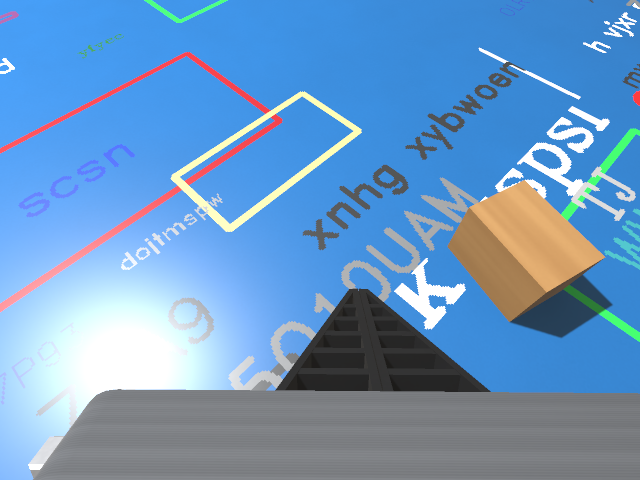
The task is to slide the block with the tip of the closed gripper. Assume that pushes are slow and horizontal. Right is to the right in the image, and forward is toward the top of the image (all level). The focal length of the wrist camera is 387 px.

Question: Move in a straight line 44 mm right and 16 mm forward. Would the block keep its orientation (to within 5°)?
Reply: Yes.

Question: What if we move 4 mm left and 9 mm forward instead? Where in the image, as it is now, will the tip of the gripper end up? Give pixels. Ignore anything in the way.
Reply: (341, 278)

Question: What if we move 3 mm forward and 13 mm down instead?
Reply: (353, 315)

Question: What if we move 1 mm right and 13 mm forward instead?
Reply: (358, 266)
